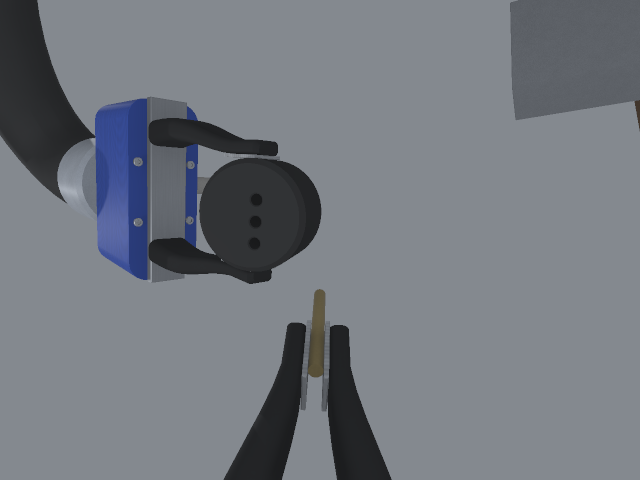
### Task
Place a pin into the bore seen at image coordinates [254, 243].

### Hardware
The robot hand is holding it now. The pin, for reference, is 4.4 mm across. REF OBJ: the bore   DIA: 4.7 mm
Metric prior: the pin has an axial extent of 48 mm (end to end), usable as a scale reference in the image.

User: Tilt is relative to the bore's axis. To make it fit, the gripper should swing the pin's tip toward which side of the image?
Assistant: Right
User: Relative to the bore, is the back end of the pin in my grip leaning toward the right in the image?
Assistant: Yes
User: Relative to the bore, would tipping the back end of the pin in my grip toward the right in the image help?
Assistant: No
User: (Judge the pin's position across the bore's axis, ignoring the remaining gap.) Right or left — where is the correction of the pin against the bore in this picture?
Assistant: Left
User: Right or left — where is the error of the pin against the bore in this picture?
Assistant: Right
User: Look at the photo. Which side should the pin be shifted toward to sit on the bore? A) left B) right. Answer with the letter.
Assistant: A
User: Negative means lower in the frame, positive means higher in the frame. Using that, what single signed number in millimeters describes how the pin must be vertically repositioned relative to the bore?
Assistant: +18.6 mm
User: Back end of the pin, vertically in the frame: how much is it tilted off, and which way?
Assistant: 10°, down
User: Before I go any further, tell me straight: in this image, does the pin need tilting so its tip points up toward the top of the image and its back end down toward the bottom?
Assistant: No
